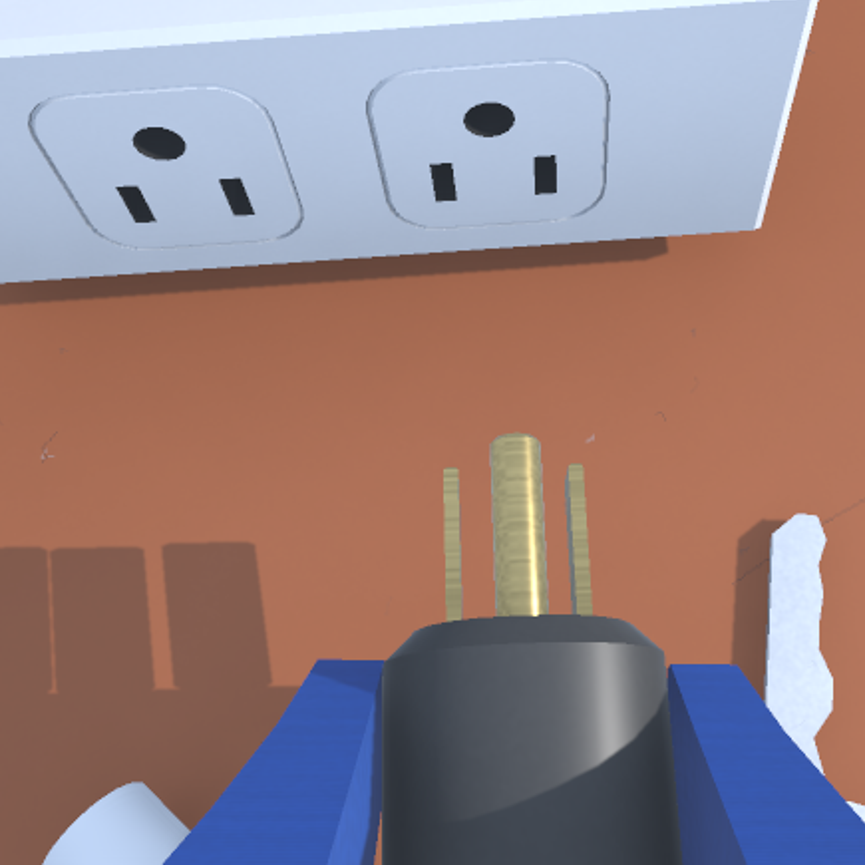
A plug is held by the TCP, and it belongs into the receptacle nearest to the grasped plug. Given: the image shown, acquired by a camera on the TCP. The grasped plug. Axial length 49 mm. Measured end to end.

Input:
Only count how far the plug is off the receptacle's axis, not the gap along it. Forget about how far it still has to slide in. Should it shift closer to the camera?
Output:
No

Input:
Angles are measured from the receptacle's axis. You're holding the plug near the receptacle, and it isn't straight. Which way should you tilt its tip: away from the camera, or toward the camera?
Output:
away

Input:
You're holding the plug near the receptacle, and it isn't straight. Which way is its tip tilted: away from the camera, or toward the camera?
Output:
toward
